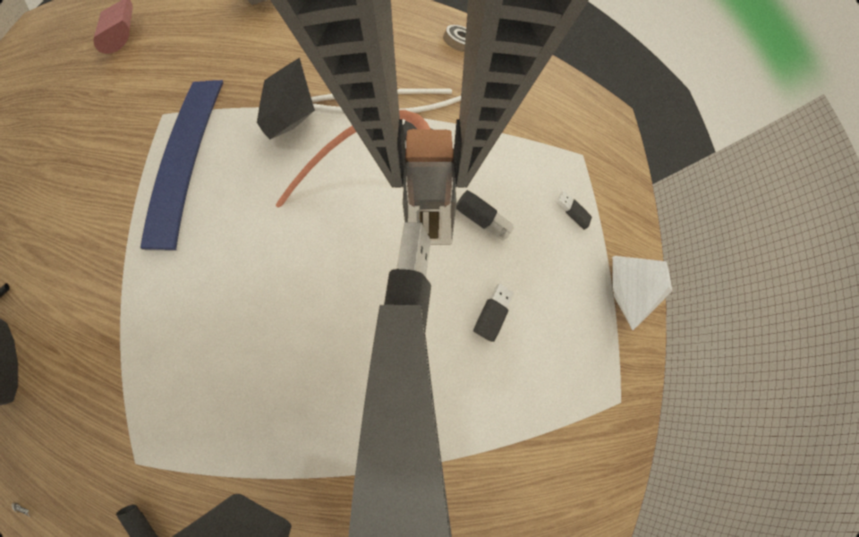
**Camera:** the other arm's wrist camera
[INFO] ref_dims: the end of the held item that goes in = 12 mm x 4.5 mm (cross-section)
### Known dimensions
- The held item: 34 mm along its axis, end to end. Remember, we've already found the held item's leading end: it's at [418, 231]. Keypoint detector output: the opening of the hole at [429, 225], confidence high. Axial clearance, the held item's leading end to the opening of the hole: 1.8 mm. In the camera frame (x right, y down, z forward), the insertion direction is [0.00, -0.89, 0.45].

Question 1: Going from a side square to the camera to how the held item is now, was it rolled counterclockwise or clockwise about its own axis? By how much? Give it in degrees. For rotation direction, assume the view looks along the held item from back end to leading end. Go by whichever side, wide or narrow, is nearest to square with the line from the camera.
counterclockwise, 16°

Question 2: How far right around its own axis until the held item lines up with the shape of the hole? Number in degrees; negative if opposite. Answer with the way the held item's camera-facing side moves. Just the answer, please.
10

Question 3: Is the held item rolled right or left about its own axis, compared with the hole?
left
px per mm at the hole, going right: 3.9

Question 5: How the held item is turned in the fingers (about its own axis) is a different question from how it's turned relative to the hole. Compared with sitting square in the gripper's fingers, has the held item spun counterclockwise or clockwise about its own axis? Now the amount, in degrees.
counterclockwise, 11°

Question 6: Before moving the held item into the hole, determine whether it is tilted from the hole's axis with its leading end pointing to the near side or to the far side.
near side

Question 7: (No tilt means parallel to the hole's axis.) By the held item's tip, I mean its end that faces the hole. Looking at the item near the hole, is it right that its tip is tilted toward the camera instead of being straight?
Yes

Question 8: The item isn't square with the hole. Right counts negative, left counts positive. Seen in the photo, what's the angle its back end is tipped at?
7°

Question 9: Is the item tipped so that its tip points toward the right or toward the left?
Its tip points toward the right.
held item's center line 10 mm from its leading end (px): [412, 269]
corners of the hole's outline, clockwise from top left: [419, 211], [439, 211], [438, 238], [420, 238]
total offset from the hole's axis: 3 mm
